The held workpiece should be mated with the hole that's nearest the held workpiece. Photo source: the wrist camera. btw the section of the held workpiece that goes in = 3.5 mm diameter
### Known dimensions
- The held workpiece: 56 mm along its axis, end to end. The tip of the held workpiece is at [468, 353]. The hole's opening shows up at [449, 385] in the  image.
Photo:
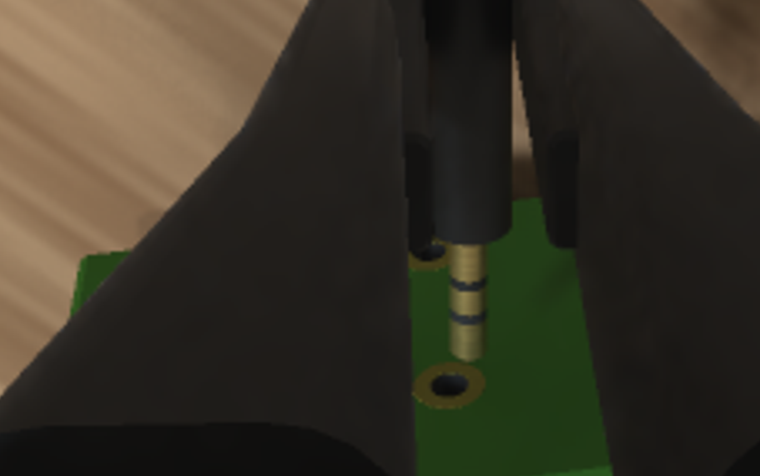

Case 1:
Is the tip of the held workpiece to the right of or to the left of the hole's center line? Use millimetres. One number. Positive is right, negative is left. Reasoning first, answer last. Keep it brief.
Tip at [468, 353], hole at [449, 385]
Gap along the axis ≈ 3.2 mm
Pushed straight in, it lands at [472, 382]
Its miss has a component of 22.9 px right
Scale that way ≈ 10.48 px/mm
Offset = 22.9 / 10.48 = 2.2 mm
Answer: 2.2
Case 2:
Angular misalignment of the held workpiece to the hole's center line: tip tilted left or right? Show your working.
Tip at [468, 353]
30 mm back along its center line: [467, 63]
If it were straight, that would be at [437, 64]
The difference has a component of 29.4 px right
At about 10.97 px/mm, that's 29.4 / 10.97 = 2.7 mm
Its back end leans asin(2.7 / 30) = 5° that way, so its tip points left
Answer: Left
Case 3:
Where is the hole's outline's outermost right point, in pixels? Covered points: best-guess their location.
[468, 383]
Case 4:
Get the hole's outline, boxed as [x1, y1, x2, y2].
[430, 373, 468, 397]
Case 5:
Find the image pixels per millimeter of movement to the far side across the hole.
6.6
